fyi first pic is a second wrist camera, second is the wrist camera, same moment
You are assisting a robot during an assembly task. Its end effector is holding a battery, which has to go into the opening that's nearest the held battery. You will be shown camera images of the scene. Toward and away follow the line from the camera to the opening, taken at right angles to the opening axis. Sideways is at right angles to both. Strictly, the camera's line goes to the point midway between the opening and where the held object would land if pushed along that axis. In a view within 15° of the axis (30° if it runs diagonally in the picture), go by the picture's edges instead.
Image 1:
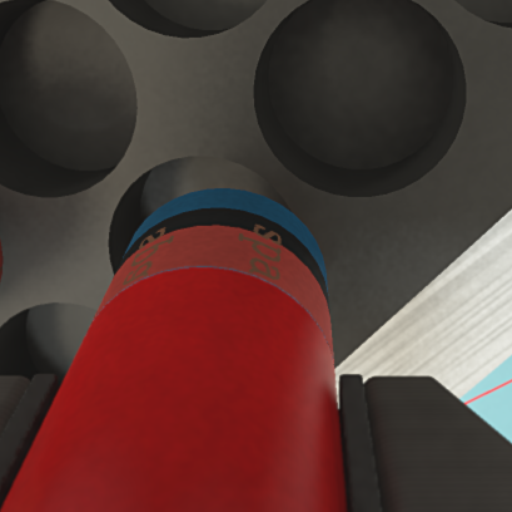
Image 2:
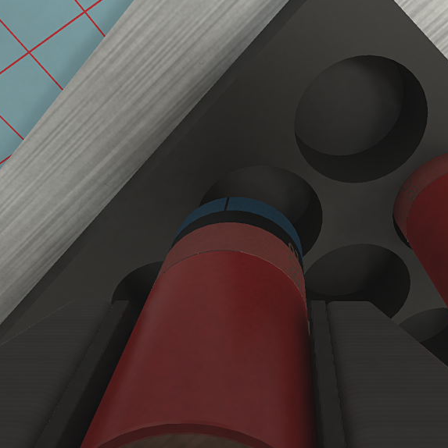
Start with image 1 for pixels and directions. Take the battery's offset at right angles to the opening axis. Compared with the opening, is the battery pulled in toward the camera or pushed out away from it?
Pulled in

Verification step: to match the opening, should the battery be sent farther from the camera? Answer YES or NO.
YES

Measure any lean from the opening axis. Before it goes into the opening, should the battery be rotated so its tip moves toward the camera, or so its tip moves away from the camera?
It should be rotated so its tip moves away from the camera.

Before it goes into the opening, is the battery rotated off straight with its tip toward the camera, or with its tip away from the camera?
It's rotated with its tip toward the camera.

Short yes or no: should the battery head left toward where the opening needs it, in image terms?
Yes

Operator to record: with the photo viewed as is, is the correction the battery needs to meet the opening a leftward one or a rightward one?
Leftward

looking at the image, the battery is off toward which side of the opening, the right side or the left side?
the right side

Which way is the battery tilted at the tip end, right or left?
Left

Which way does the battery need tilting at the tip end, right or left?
Right

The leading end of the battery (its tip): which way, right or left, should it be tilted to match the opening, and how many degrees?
Right, 8°
